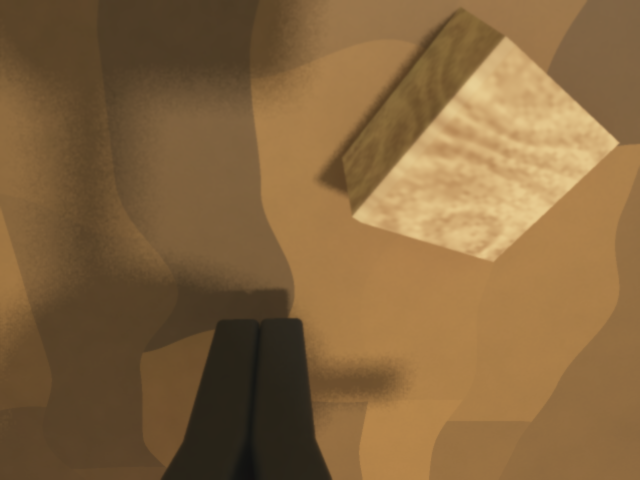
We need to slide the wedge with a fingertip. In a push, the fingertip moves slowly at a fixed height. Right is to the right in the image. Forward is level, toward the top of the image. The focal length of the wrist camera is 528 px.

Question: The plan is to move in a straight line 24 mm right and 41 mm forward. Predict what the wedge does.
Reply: It slides, and turns clockwise by about 25° (seen from above).

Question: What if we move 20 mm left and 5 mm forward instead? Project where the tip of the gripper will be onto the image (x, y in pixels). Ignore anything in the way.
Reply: (170, 344)

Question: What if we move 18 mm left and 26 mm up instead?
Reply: (155, 464)

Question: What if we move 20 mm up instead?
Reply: (256, 431)
